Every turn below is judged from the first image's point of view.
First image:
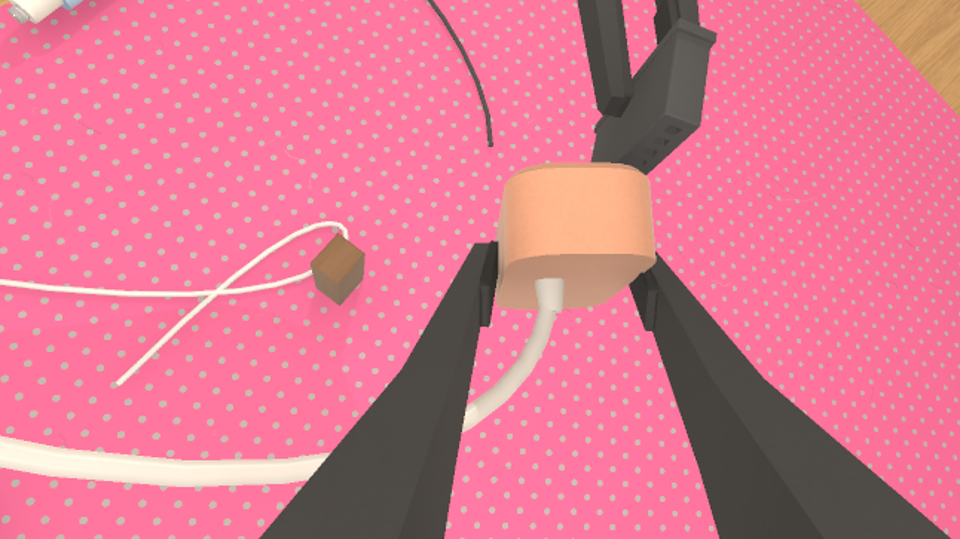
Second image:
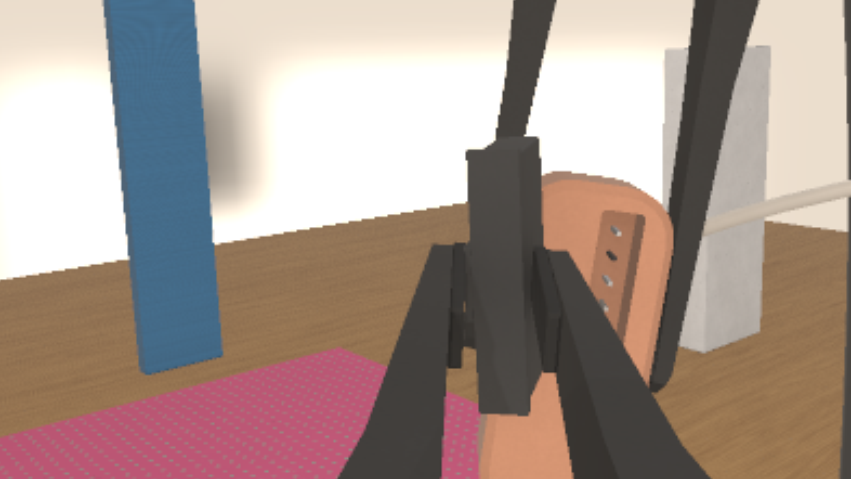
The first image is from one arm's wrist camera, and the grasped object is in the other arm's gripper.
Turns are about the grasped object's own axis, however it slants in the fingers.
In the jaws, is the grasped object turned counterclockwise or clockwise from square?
Clockwise
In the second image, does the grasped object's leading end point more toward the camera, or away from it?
Away
